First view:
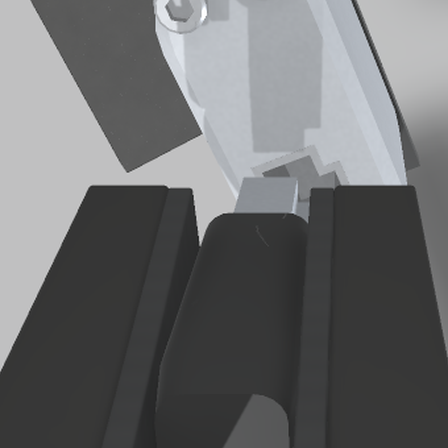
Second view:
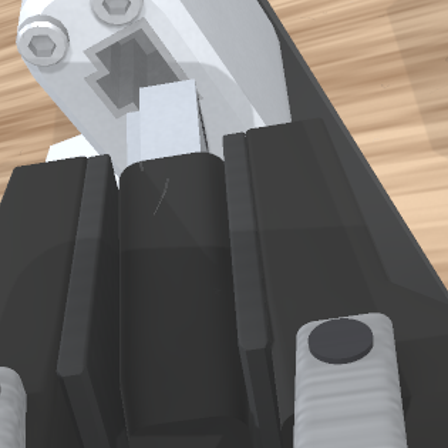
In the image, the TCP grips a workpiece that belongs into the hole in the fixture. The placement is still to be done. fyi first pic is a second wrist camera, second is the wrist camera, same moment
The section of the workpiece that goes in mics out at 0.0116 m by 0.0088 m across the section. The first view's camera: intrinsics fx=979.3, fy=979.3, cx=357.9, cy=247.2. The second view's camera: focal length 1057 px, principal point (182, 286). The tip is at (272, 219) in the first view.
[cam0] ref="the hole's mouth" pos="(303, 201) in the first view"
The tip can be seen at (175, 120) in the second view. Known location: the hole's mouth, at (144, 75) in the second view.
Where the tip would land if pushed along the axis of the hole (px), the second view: (174, 80)
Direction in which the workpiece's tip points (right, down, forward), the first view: [0.00, -0.43, 0.90]
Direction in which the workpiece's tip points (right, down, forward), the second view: [-0.04, -0.74, 0.68]
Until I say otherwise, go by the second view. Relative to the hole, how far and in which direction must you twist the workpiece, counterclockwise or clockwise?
Twist it 22° counterclockwise.
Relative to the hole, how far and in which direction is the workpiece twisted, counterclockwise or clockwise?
It's twisted 22° clockwise.
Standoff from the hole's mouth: 8 mm
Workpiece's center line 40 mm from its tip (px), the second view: (191, 385)
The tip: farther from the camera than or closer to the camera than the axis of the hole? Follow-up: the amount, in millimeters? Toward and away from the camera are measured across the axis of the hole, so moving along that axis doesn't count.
Farther, 1 mm
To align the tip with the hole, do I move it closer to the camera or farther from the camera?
Closer
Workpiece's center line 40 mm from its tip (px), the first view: (236, 402)
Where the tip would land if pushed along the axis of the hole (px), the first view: (276, 191)
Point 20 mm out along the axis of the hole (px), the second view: (143, 177)
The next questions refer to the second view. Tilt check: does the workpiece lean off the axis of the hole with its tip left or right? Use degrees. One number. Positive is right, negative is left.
-1
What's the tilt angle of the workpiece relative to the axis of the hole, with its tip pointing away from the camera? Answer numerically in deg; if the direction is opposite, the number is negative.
-2
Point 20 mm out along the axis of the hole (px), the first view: (297, 274)
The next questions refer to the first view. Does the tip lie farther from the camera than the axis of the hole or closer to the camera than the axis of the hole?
Closer
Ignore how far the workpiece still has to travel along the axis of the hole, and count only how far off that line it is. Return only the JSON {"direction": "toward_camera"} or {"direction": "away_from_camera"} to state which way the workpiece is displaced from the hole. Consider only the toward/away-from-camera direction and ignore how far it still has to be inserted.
{"direction": "toward_camera"}
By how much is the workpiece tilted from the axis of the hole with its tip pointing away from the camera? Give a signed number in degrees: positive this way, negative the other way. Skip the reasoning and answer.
2
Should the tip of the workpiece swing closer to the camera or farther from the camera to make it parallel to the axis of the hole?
Closer
